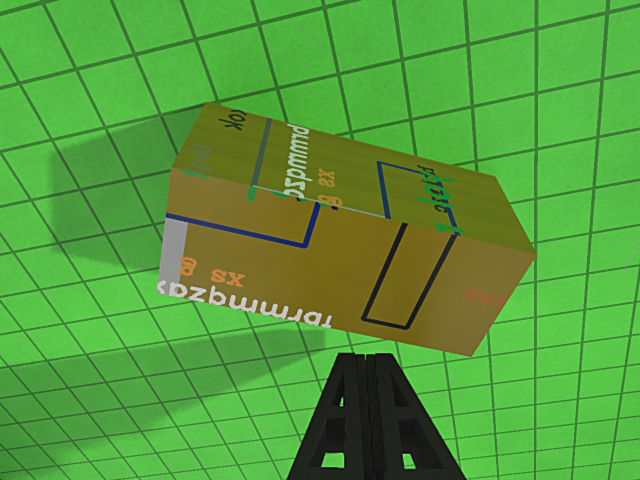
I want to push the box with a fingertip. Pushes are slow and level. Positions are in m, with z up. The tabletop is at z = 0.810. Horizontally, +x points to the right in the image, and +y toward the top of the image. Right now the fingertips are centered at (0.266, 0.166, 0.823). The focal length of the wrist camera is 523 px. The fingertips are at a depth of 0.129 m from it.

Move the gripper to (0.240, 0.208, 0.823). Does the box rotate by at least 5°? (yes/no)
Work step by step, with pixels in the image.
The push goes from (364, 363) to (247, 222).
In the image, it goes mostly up.
The center of mass is at (339, 229).
The push's line passes left of the center of mass.
Pushing up, left of the center of mass, turns it clockwise.
Answer: yes

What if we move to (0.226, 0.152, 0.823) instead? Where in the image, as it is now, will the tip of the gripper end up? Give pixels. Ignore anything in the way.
(210, 397)

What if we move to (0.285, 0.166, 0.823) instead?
(440, 364)

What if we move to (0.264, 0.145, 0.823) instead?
(355, 417)
